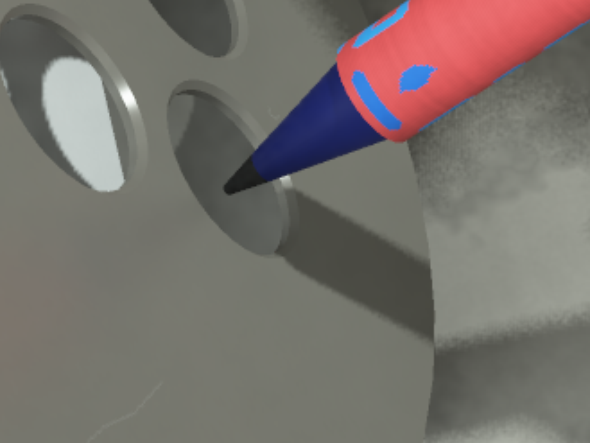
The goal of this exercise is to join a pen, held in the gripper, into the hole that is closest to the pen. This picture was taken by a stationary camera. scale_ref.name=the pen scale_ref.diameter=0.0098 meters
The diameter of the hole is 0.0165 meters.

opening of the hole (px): [234, 168]
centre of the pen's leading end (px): [226, 190]
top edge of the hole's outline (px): [185, 88]
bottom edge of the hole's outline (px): [283, 247]
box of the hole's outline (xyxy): [172, 86, 294, 251]
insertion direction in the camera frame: [-0.79, 0.50, 0.35]
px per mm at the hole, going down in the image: 11.3
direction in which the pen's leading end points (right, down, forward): [-0.78, 0.53, 0.35]
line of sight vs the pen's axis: 62.4°

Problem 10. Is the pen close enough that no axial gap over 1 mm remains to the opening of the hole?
yes
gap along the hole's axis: 0.2 mm
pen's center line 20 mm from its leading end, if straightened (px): [407, 78]
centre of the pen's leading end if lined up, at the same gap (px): [236, 167]
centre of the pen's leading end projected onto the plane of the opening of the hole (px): [225, 191]

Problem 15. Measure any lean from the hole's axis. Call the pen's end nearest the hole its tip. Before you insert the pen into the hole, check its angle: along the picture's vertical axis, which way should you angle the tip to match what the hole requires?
Up

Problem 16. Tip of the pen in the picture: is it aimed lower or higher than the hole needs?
lower

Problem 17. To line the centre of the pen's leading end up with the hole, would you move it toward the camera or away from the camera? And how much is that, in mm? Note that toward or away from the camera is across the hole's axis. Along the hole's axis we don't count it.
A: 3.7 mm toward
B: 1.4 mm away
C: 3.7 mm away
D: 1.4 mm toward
C

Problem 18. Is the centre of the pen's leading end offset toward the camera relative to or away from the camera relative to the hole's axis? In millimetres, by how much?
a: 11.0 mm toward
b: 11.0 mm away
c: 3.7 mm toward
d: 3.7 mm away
c

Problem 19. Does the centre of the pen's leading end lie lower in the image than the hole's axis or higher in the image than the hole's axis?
lower

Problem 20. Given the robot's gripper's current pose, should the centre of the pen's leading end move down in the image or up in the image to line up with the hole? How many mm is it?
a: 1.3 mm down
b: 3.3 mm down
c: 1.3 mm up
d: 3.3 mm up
c
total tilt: 1.6°
